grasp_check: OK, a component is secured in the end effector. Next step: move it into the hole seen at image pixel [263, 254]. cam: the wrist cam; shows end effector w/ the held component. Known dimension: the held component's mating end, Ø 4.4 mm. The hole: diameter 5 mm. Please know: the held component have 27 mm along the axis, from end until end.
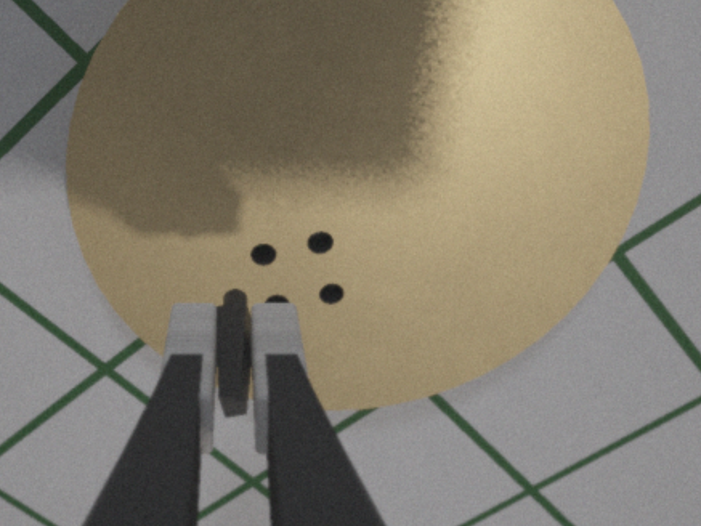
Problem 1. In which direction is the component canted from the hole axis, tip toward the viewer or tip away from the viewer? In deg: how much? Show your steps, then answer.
If it were straight, the component would be seen about 35° from end-on
It's seen about 35° from end-on
Its back end leans 35 - 35 = 0°
Answer: 0 degrees

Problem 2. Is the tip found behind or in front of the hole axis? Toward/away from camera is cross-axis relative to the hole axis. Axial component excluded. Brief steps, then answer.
Tip at [235, 298], hole at [263, 254]
Gap along the axis ≈ 21.6 mm
Pushed straight in, it lands at [235, 237]
Its miss has a component of 18.6 px toward the viewer
Scale that way ≈ 4.17 px/mm
Offset = 18.6 / 4.17 = 4.5 mm
Answer: In front

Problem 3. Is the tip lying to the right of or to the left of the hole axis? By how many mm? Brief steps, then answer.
Tip at [235, 298], hole at [263, 254]
Gap along the axis ≈ 21.6 mm
Pushed straight in, it lands at [235, 237]
Its miss has a component of 27.8 px to the left
Scale that way ≈ 4.88 px/mm
Offset = 27.8 / 4.88 = 5.7 mm
Answer: 5.7 mm left

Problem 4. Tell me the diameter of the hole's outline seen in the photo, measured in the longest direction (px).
24

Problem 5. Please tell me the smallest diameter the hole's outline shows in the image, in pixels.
20
